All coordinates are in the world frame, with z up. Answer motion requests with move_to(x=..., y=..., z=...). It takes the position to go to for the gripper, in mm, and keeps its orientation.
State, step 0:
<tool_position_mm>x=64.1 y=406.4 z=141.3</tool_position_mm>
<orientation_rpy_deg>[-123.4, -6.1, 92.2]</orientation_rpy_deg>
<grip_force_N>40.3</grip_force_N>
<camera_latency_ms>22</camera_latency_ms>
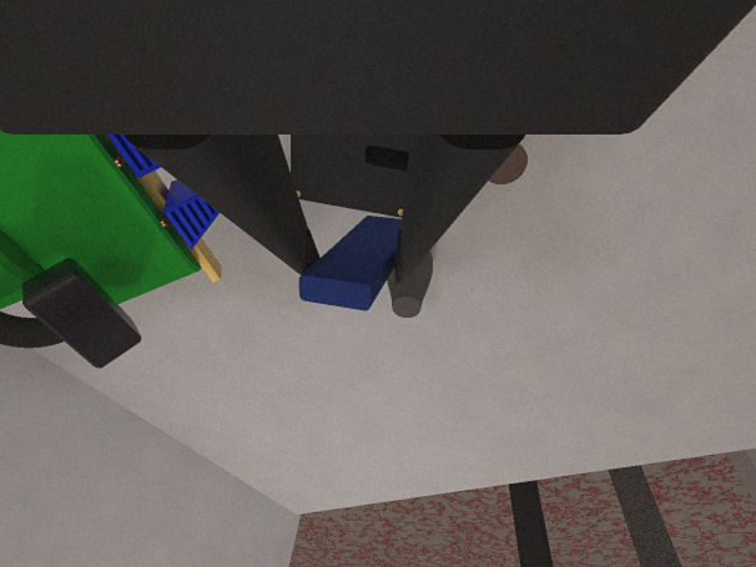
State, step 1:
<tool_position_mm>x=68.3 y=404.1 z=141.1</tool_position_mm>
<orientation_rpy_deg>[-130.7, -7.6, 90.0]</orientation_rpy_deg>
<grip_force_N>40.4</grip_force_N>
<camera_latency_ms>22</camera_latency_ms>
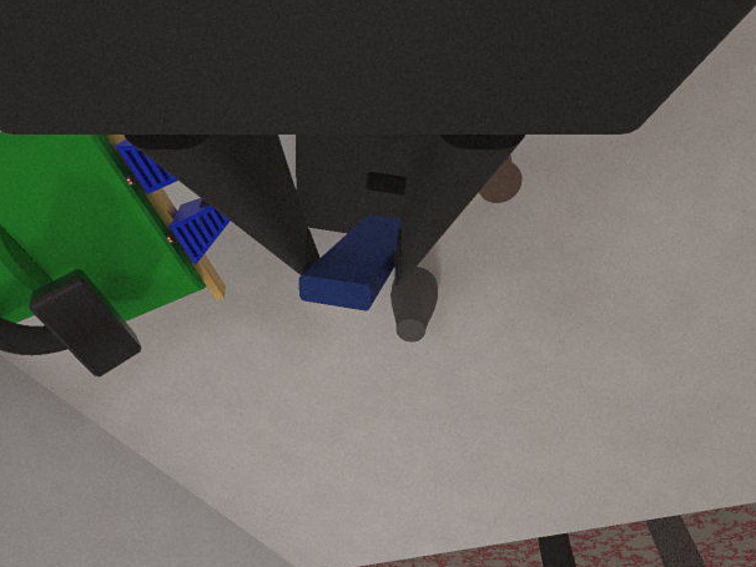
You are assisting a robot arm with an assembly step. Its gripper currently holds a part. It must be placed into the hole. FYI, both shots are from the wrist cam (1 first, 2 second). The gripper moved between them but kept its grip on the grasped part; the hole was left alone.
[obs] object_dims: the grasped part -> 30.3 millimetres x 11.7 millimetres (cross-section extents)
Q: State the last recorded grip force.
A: 40.4 N

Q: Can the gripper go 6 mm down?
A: move_to(x=68.3, y=404.1, z=135.1)
